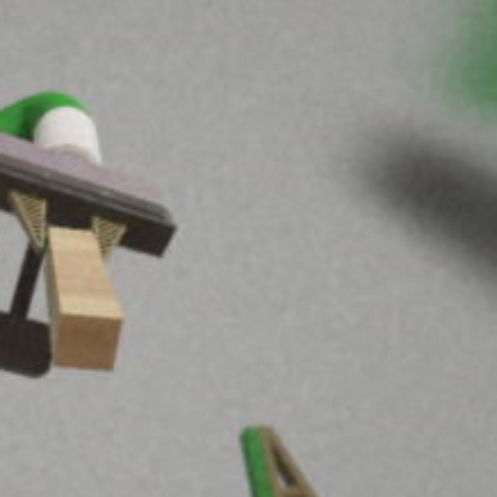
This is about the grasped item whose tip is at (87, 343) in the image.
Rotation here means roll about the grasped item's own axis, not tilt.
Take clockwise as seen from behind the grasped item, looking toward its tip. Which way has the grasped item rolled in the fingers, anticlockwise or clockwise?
clockwise
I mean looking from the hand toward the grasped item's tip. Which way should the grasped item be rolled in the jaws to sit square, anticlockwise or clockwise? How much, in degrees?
11° anticlockwise
